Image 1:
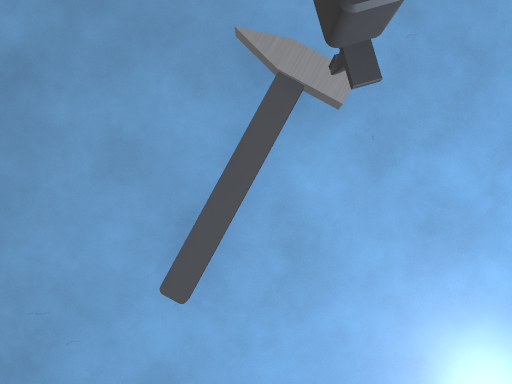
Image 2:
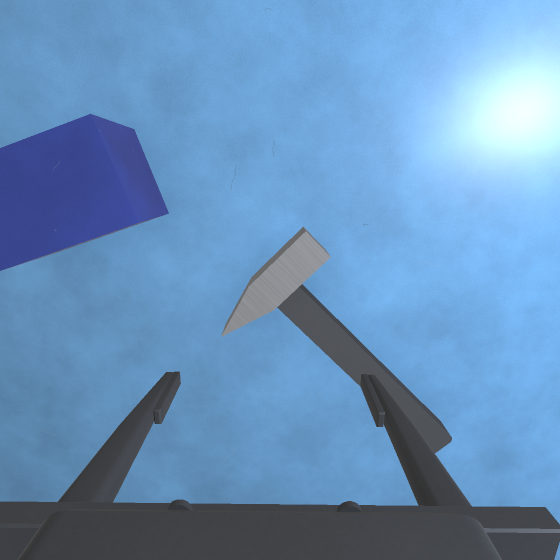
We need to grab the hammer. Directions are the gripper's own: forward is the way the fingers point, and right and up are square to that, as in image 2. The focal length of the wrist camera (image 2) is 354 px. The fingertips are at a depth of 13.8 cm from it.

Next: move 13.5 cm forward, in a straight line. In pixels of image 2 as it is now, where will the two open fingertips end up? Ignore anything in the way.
[228, 281] and [320, 283]

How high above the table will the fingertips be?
1.6 cm

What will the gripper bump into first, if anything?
Nothing

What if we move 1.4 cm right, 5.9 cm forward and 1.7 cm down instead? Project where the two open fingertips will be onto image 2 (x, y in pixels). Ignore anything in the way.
[235, 347] and [359, 349]

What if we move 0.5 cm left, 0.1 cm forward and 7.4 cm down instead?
[180, 521] and [336, 523]

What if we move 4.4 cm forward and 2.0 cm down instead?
[205, 366] and [338, 368]

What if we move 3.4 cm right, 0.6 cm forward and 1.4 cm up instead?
[269, 337] and [446, 340]

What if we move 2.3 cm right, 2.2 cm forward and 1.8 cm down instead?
[244, 388] and [395, 390]

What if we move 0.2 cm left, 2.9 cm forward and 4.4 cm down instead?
[197, 424] and [337, 426]

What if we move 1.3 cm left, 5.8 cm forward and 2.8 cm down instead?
[187, 366] and [311, 367]

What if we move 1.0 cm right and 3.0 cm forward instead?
[218, 343] and [366, 345]
